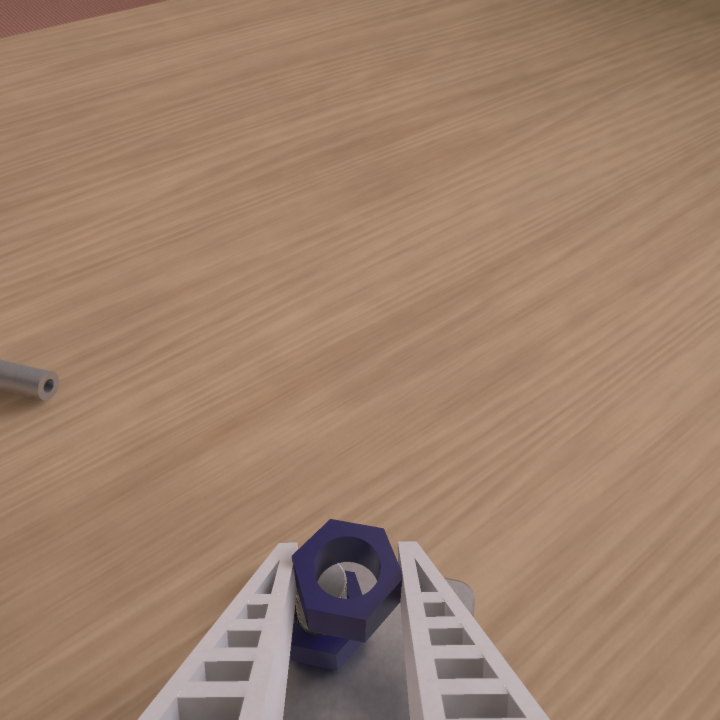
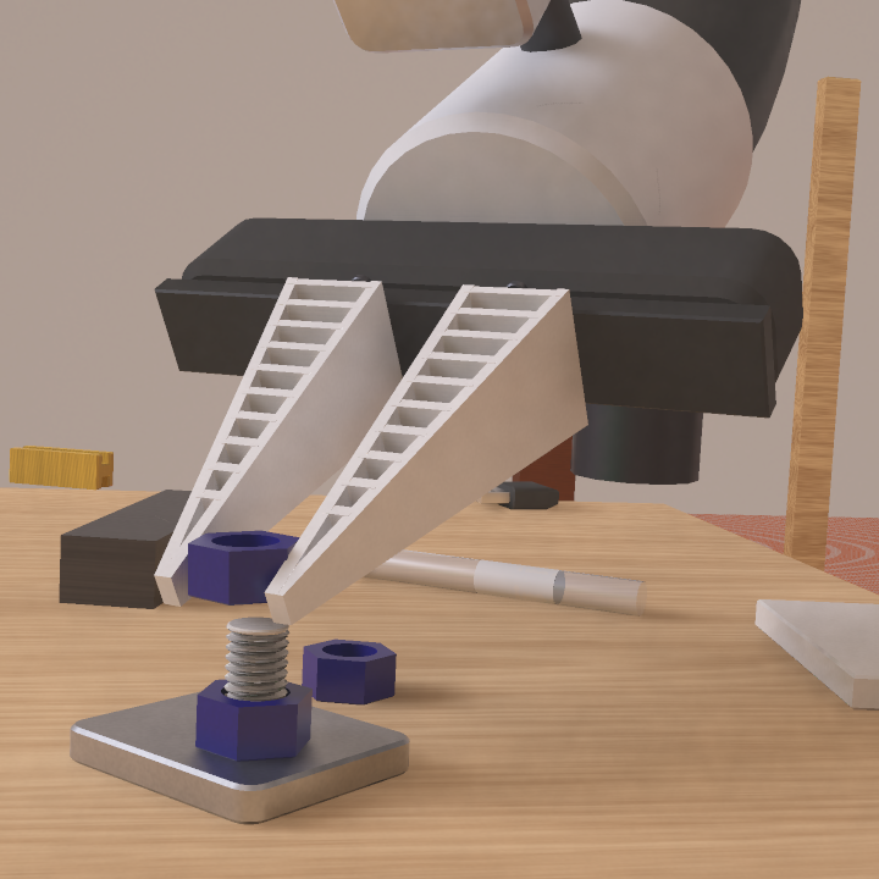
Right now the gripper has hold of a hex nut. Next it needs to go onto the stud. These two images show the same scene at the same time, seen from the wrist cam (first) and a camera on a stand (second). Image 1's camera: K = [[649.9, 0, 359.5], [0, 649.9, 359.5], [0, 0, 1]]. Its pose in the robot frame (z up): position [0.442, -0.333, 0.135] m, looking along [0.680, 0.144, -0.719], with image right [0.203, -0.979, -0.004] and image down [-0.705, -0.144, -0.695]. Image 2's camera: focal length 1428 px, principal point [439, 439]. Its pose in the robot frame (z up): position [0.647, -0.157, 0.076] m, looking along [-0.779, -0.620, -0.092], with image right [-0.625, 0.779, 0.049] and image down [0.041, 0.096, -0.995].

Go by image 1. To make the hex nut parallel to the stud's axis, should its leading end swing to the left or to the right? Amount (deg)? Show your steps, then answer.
Leading end at [347, 591]
10 mm back along its center line: [347, 561]
If it were straight, that would be at [346, 563]
The difference has a component of 1.0 px to the right
At about 6.31 px/mm, that's 1.0 / 6.31 = 0.2 mm
Its top leans asin(0.2 / 10) = 1° that way, so its leading end points to the left
=> 1° right
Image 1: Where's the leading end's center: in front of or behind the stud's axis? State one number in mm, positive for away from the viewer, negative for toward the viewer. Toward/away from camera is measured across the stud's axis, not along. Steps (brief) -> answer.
Image 1: leading end at [347, 591], stud at [319, 580]
Image 2: leading end at [245, 592], stud at [258, 623]
Let g be the gap along the axis, d the offset away from image 1's camera, and s the offset to the right in image 1
s ≈ 4.7 mm
In image 1 it looks -2.3 mm out along the axis: 0.43 g + 0.9 d - 0.04 s = -2.3
In image 2 it looks 4.8 mm out along the axis: 0.97 g - 0.2 d + 0.1 s = 4.8
Solving: g = 3.6 mm, d = -4.1 mm
=> -4.1
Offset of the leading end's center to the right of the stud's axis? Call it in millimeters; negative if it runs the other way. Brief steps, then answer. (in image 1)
Leading end at [347, 591], stud at [319, 580]
Gap along the axis ≈ 3.6 mm
Pushed straight on, it lands at [347, 600]
Its miss has a component of 26.8 px to the right
Scale that way ≈ 5.72 px/mm
Offset = 26.8 / 5.72 = 4.7 mm
=> 4.7
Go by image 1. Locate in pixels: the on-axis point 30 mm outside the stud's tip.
[309, 487]
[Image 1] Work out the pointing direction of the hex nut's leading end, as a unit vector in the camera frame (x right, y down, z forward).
[-0.01, 0.72, 0.70]
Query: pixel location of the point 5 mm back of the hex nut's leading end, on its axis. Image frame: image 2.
[245, 562]
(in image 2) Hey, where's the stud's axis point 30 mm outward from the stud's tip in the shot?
[265, 432]
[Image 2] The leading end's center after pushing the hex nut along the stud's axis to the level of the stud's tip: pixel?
[244, 615]
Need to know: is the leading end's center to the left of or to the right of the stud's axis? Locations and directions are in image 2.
left
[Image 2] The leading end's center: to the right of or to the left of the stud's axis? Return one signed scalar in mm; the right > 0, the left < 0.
-2.2
